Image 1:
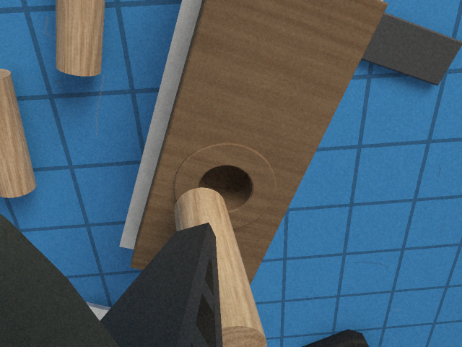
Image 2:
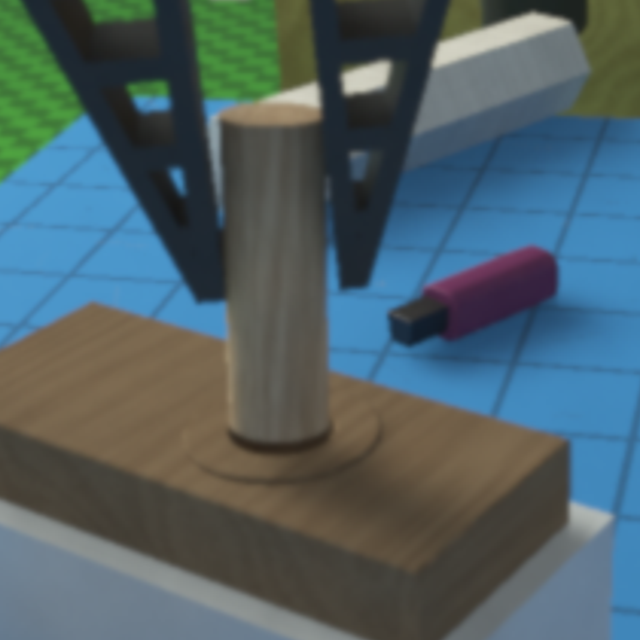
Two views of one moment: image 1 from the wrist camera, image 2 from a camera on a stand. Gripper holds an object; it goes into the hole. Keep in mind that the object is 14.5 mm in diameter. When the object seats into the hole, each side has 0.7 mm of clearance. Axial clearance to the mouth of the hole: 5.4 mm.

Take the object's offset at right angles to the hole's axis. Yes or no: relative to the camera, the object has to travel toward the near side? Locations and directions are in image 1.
Yes
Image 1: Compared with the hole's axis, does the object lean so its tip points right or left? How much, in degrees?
6.4° left
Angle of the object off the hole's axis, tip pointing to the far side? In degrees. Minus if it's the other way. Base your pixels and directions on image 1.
-0.8
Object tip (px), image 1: (200, 209)
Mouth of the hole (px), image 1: (225, 190)
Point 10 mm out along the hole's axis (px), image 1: (227, 210)
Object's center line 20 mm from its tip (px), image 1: (210, 258)
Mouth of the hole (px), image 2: (282, 428)
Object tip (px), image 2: (280, 422)
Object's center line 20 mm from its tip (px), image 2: (276, 291)
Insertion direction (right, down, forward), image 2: [0.03, 0.87, 0.49]
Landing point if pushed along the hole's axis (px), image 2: (282, 454)
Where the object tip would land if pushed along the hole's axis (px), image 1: (200, 198)
